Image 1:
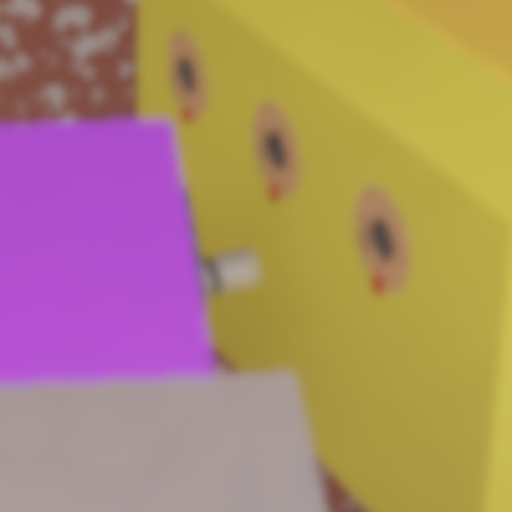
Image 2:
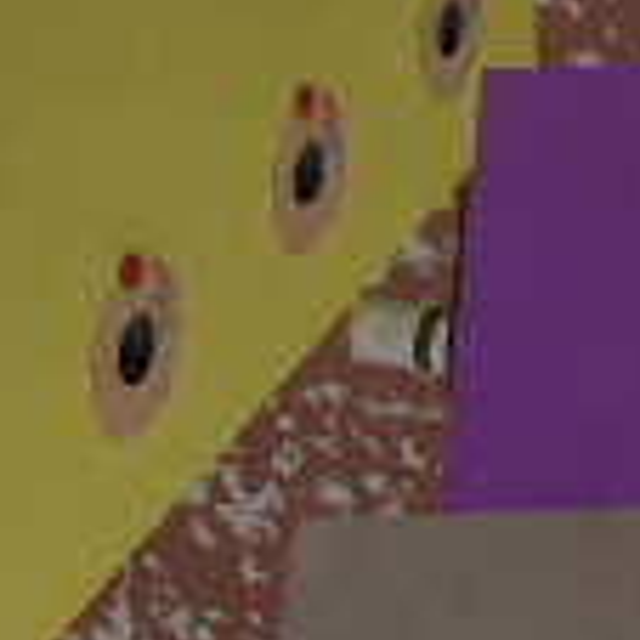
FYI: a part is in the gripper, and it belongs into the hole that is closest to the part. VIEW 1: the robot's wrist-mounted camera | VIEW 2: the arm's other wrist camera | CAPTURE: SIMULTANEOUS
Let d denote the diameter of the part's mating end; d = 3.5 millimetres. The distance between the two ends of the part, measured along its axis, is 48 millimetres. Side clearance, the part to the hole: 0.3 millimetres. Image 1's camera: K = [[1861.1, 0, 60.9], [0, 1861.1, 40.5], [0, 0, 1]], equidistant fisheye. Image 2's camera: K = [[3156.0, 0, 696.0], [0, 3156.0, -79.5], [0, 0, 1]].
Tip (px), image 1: [253, 265]
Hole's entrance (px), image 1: [382, 239]
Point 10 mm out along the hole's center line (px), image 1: [287, 263]
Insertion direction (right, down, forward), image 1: [0.93, -0.18, 0.34]
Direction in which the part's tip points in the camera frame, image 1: [0.92, -0.18, 0.35]
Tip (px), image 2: [357, 325]
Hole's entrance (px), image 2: [136, 348]
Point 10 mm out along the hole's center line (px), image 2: [303, 377]
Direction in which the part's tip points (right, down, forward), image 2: [-0.93, -0.12, 0.34]
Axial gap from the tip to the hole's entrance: 11.7 mm
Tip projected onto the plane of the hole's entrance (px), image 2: [164, 293]
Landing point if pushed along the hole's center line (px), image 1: [363, 237]
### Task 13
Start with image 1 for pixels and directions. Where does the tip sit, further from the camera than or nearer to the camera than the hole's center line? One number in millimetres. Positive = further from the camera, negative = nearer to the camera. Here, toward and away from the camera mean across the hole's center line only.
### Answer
3.7
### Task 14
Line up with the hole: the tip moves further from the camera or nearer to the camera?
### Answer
Nearer
